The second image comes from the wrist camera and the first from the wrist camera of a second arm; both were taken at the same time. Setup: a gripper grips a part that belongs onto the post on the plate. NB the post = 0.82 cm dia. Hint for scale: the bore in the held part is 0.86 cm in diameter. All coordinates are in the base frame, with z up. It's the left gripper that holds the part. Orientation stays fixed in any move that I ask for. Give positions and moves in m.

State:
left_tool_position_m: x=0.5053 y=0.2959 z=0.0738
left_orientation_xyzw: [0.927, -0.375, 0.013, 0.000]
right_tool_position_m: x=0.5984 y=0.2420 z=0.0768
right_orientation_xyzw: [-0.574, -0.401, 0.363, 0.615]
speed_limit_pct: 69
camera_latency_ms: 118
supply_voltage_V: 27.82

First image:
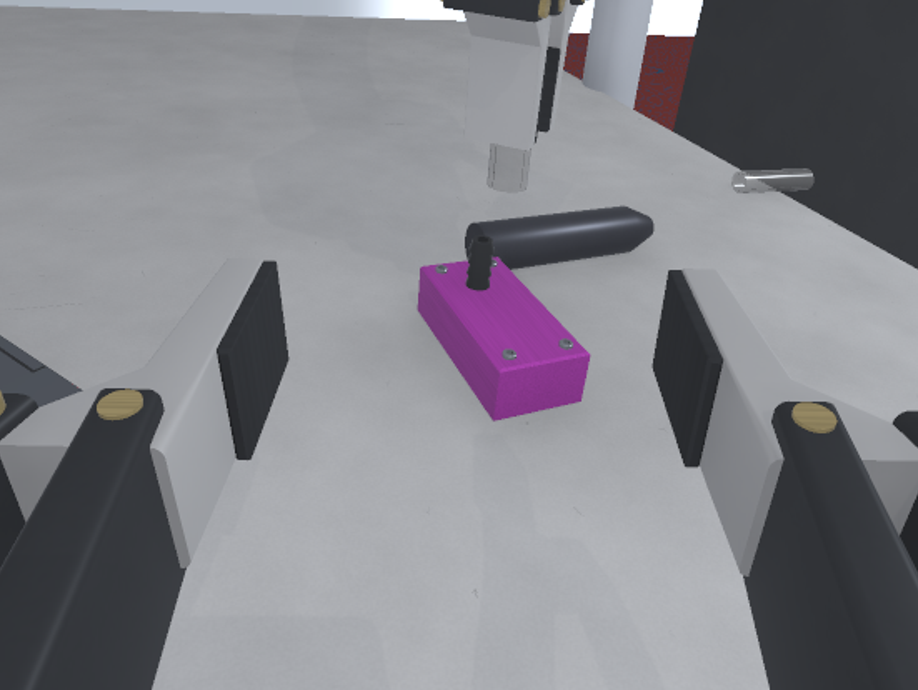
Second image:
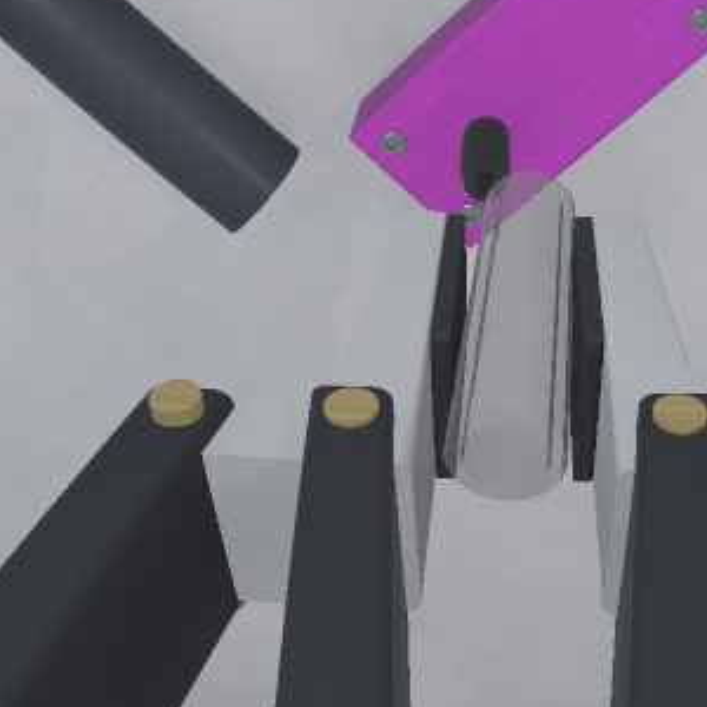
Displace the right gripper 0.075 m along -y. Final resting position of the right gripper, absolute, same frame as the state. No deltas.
x=0.5984 y=0.1670 z=0.0768
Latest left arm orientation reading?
[0.927, -0.375, 0.013, 0.000]
